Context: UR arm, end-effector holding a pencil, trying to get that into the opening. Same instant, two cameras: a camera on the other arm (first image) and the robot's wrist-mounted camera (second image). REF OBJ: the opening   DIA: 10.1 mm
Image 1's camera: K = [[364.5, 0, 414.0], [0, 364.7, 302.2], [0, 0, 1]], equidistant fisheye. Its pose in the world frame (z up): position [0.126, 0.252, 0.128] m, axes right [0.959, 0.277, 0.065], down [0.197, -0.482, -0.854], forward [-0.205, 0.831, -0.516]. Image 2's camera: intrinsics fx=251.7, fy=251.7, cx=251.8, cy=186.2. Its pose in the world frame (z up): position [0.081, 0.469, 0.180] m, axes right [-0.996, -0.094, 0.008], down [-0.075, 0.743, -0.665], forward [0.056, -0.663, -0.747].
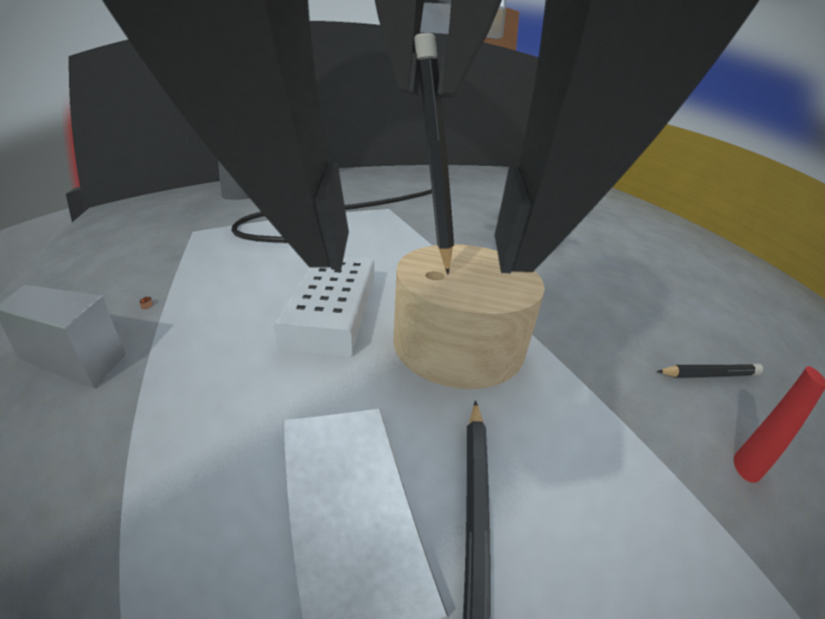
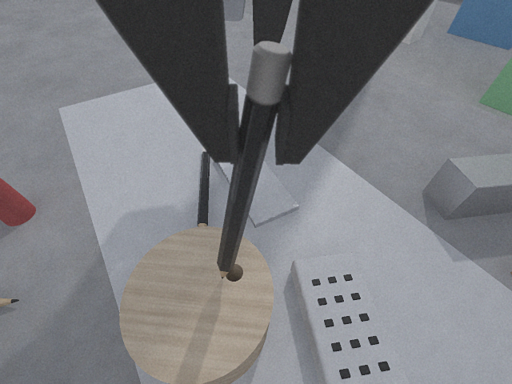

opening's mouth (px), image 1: [435, 275]
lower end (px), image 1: [447, 274]
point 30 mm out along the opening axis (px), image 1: [440, 219]
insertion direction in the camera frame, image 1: [-0.06, 0.85, 0.52]
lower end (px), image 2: [222, 277]
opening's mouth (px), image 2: [234, 272]
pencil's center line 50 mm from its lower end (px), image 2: [234, 225]
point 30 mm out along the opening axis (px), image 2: [231, 245]
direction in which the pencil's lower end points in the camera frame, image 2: [-0.18, 0.68, 0.71]
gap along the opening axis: 0.0002 m
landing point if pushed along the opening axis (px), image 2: [222, 278]
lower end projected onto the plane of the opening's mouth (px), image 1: [447, 274]

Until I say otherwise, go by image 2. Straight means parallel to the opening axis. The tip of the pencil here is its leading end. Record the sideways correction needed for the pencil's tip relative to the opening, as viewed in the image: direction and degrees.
Right, 10.1°

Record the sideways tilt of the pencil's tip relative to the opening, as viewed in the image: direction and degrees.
Left, 10.1°

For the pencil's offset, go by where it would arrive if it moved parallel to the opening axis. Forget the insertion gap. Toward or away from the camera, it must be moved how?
Away from the camera

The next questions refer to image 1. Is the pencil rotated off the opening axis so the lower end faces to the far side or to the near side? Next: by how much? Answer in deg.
far side, 1.3 deg
